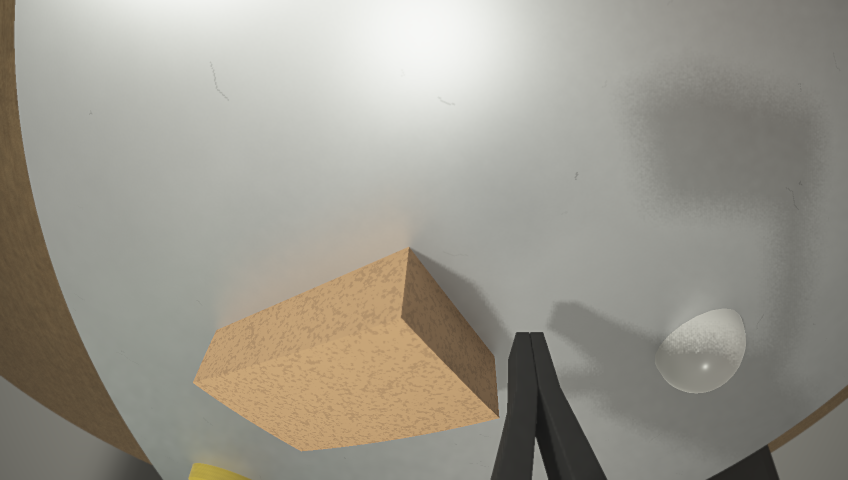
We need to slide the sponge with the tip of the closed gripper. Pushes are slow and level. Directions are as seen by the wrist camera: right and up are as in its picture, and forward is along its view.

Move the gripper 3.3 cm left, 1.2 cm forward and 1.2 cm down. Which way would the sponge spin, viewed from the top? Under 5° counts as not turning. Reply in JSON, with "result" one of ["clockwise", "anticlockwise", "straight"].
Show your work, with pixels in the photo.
The push goes from [525, 346] to [418, 374].
In the photo, it goes mostly left.
The center of mass is at [340, 376]. Projected to the push's height, it's at [336, 397].
The push's line passes through the center of mass.
Pushing left, through the center of mass, slides it with almost no turn.
Answer: {"result": "straight"}

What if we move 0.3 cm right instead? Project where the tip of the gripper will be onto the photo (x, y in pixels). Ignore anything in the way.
[535, 346]

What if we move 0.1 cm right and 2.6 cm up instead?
[530, 261]

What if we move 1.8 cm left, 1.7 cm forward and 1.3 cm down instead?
[461, 371]
